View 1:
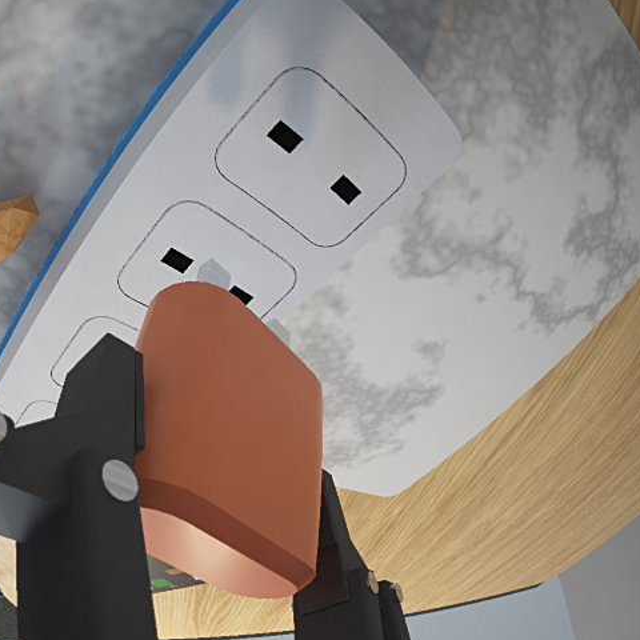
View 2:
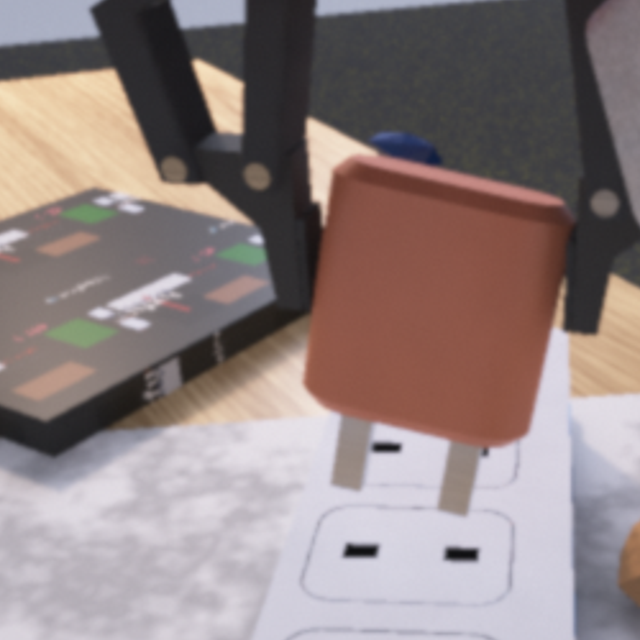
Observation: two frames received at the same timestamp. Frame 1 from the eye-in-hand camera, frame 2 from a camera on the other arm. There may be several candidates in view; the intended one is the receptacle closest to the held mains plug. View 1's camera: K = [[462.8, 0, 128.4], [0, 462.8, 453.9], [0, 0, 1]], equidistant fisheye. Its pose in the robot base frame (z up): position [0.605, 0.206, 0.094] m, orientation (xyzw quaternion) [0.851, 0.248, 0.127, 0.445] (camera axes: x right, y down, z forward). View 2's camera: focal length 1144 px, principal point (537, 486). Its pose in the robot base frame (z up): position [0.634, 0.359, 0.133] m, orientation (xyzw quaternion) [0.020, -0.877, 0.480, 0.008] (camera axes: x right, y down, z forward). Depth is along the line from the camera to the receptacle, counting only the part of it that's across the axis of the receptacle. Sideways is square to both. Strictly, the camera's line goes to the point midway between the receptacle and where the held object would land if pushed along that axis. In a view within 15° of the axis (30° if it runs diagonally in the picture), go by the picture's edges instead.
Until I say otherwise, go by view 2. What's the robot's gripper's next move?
Swing the held mains plug's tail end 11 deg left and 9 deg closer to the camera, pivoting on its tip. Roll it 7 deg counterclockwise, as seen from its tail end. Move the held mains plug 2 mm right and 10 mm farther from the camera. Then guide it straight in.
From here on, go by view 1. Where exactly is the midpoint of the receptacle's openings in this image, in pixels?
(209, 279)
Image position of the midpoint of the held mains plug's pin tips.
(247, 299)
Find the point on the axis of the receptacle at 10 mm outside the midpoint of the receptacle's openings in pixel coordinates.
(213, 299)
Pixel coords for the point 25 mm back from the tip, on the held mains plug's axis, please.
(238, 375)
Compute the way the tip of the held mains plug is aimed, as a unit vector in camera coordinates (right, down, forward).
[0.25, -0.83, 0.50]
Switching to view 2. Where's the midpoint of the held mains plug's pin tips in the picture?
(400, 499)
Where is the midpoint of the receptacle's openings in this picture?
(411, 552)
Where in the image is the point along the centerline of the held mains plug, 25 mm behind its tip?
(421, 383)
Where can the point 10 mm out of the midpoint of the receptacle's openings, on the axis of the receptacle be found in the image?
(410, 514)
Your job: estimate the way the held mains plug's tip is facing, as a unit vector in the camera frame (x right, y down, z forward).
[-0.21, 0.91, 0.37]
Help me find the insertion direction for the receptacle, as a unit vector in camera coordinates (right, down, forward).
[-0.03, 0.84, 0.54]
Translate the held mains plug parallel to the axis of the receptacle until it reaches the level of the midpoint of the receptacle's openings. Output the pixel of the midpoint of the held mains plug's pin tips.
(403, 580)
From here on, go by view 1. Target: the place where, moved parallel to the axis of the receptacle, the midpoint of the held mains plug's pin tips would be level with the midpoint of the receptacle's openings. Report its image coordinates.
(233, 255)
